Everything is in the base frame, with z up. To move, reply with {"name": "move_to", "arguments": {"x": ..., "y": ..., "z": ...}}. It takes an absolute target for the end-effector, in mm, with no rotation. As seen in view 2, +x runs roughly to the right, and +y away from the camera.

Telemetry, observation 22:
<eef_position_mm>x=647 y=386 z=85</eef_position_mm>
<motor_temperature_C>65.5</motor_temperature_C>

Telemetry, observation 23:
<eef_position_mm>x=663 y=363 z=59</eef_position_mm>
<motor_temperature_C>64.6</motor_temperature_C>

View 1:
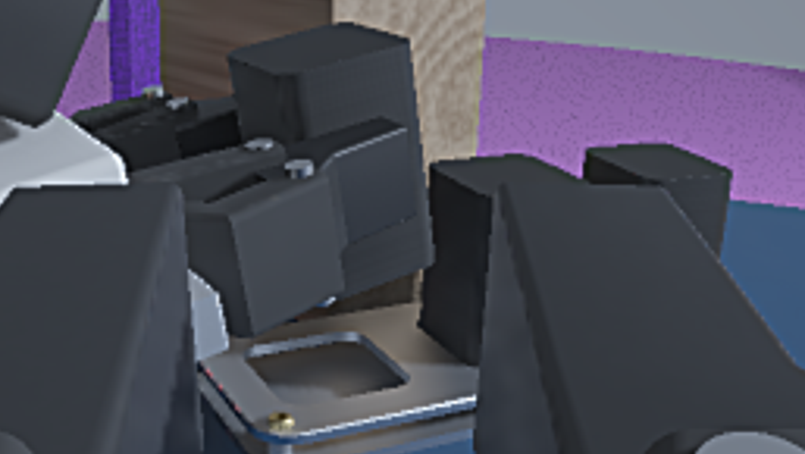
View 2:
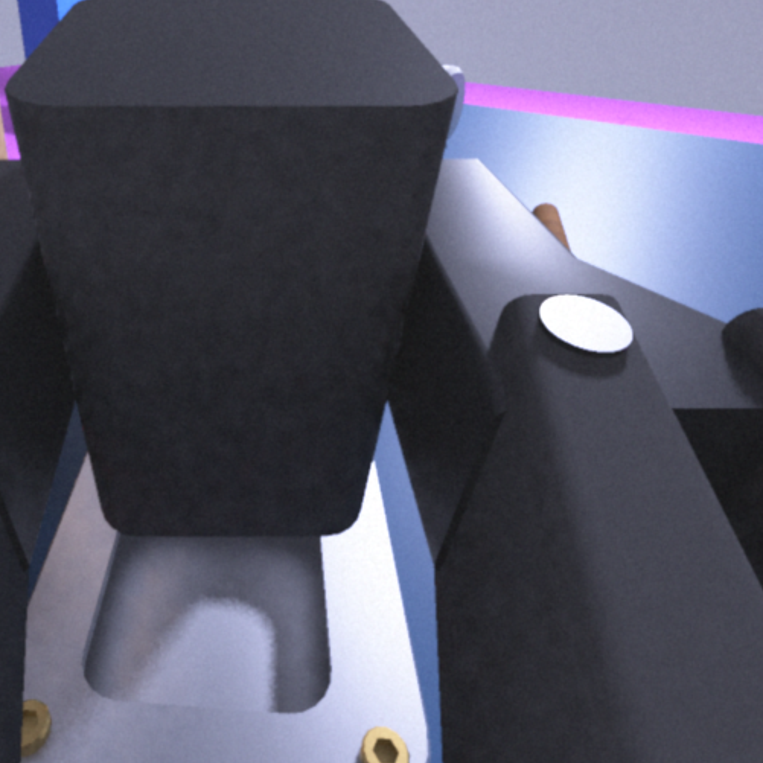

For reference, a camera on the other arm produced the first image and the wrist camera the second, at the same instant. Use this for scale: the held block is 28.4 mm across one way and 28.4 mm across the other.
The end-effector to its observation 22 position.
{"name": "move_to", "arguments": {"x": 647, "y": 386, "z": 85}}
